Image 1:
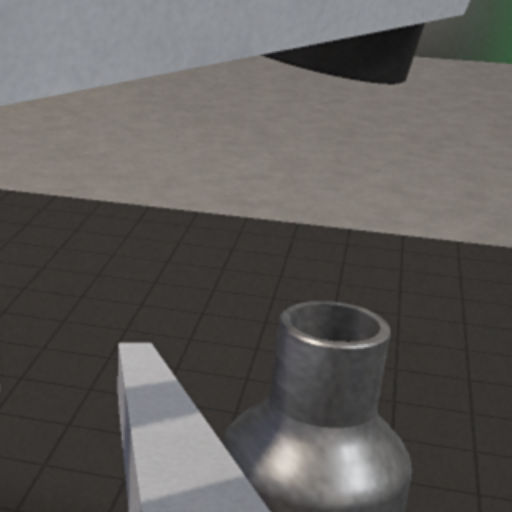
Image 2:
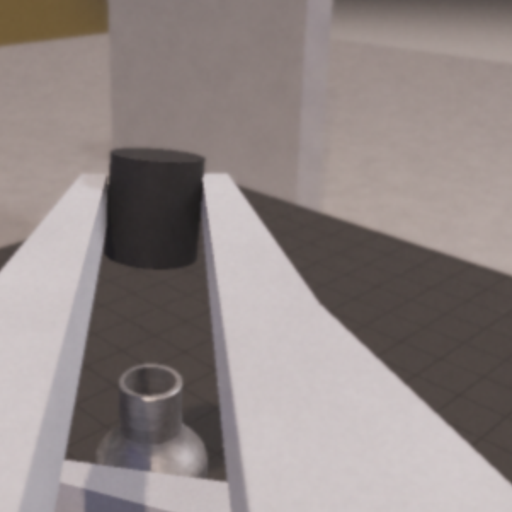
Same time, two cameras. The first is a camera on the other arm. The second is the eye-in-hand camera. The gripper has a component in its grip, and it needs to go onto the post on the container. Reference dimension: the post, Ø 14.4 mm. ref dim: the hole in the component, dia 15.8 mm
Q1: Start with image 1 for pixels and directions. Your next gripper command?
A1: Tilt the component's back end 9° to the left and 3° toward the viewer, pivoting on its leading end. Shift the component 5.7 mm to the right and 6.4 mm away from the viewer. Then slide it straight on.
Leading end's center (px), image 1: (321, 61)
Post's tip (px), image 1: (334, 322)
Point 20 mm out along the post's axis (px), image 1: (356, 174)
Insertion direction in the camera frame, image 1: [-0.02, 0.89, 0.46]
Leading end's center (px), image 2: (150, 256)
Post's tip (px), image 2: (150, 380)
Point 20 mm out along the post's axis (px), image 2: (149, 300)
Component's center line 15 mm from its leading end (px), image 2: (155, 183)
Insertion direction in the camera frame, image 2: [0.00, 0.94, 0.33]
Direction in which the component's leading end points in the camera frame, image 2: [-0.08, 0.98, 0.18]
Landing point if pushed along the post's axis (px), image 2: (151, 402)
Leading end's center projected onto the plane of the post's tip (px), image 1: (287, 337)
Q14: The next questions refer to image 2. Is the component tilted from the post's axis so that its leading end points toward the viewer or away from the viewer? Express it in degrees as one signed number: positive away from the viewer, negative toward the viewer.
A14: -9
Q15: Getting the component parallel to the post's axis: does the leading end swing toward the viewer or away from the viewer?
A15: Away
